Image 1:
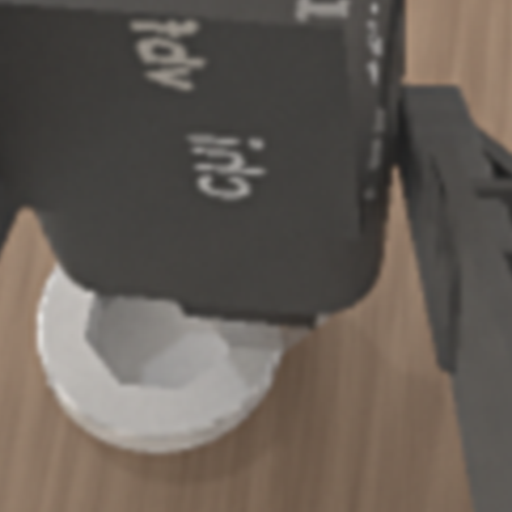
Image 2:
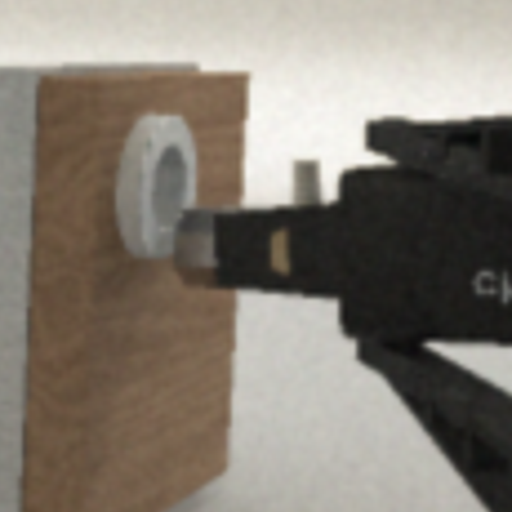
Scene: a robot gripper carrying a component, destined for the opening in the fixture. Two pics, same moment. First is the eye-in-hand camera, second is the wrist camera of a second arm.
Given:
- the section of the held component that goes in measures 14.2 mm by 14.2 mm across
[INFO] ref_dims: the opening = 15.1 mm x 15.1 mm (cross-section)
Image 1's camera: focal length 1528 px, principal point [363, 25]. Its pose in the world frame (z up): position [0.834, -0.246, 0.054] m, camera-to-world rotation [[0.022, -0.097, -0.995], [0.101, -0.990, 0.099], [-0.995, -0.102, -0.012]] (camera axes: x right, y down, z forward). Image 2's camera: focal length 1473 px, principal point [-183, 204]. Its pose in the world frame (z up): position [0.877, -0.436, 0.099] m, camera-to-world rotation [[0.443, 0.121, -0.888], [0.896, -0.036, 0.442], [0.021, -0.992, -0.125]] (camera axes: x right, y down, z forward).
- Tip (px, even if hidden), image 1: [266, 287]

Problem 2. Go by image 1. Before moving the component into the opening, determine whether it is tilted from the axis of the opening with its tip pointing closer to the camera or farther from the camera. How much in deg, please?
0.8 degrees closer
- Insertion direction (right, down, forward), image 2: [-0.81, -0.09, 0.58]
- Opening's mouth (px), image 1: [161, 318]

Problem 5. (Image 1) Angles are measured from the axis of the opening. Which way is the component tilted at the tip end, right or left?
Right
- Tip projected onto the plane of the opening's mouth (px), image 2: [174, 245]
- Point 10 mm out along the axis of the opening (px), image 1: [156, 279]
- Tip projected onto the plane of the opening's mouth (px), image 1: [266, 298]

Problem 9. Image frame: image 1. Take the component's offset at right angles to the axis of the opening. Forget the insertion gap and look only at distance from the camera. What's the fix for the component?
Move it toward the camera.

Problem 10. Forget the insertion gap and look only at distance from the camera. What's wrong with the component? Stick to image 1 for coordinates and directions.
Too far from the camera.
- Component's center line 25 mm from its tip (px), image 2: [329, 248]
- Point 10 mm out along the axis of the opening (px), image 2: [223, 192]
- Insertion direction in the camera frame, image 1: [-0.07, 0.54, 0.84]

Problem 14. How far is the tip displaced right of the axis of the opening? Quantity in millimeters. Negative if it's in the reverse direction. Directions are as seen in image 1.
11.2

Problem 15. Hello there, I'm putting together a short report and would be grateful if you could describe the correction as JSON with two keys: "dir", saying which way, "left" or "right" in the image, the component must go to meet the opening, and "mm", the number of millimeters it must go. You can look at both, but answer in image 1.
{"dir": "left", "mm": 11.2}
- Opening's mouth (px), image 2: [169, 187]
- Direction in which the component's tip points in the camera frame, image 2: [-0.80, 0.01, 0.59]
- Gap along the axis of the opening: 2.8 mm
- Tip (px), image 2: [189, 246]
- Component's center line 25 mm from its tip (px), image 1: [243, 176]
